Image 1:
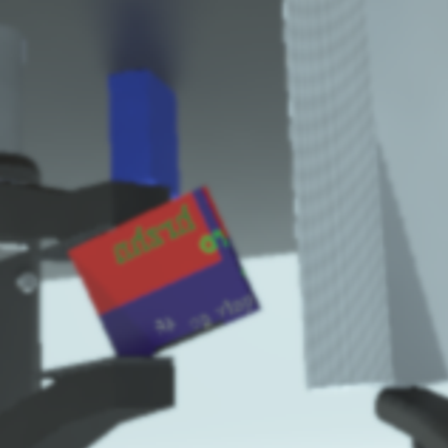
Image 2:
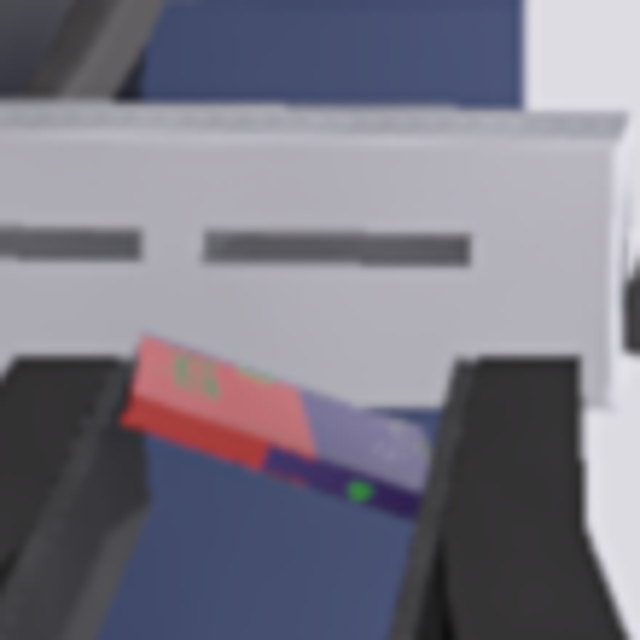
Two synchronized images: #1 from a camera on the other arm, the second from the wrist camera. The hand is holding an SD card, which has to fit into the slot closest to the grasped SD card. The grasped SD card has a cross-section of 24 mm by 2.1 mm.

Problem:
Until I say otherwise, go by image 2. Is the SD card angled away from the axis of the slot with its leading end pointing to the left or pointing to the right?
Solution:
Left
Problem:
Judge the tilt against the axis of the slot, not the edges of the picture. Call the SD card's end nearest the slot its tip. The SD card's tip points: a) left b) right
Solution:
a
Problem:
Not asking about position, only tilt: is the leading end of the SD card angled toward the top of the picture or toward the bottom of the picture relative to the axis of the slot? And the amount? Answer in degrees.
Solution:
Down, 7°
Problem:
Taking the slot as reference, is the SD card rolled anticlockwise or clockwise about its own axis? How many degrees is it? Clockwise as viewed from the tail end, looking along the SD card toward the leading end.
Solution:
Clockwise, 20°
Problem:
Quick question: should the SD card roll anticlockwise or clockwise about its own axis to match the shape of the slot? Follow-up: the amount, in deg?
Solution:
Anticlockwise, 20°
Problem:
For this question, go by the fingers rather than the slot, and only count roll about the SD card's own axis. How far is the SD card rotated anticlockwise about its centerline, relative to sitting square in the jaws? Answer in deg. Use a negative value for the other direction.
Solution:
-21
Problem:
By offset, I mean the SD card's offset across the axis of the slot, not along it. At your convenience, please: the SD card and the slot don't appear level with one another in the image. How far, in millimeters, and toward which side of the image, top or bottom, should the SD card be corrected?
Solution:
Toward the top, 5.8 mm
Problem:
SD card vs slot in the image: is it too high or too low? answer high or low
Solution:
low
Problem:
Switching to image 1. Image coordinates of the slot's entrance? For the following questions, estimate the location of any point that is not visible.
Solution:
(334, 220)
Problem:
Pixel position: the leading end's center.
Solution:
(232, 248)
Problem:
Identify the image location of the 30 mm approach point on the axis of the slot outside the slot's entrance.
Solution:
(196, 248)
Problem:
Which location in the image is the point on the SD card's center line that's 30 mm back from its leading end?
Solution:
(105, 305)
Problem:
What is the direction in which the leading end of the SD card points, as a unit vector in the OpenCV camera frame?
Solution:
[0.82, -0.37, -0.43]
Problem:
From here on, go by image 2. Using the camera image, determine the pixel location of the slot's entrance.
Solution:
(337, 248)
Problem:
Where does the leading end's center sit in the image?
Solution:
(277, 392)
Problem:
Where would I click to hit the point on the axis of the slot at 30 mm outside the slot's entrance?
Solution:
(271, 331)
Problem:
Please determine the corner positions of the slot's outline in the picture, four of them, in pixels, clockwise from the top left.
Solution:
(202, 228), (472, 233), (472, 268), (201, 263)
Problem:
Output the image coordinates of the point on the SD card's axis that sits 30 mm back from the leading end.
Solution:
(293, 460)
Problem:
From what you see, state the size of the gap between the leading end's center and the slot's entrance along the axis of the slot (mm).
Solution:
26.9 mm
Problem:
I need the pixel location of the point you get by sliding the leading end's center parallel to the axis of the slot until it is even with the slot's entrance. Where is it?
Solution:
(336, 310)
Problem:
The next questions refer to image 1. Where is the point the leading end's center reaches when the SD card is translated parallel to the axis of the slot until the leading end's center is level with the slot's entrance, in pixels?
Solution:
(355, 224)
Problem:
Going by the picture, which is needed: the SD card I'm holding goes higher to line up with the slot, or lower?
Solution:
higher
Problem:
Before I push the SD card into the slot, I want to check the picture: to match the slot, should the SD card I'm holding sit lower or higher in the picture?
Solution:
higher
